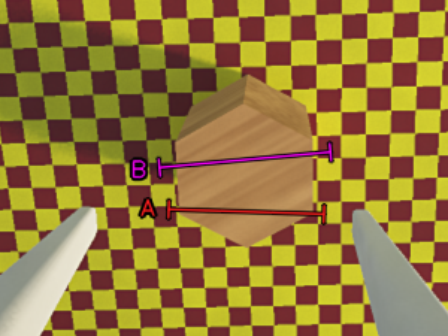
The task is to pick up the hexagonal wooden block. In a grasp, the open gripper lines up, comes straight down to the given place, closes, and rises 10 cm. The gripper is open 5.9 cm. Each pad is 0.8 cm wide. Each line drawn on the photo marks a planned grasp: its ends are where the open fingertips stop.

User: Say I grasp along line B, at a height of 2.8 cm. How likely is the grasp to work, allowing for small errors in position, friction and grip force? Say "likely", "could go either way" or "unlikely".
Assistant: likely
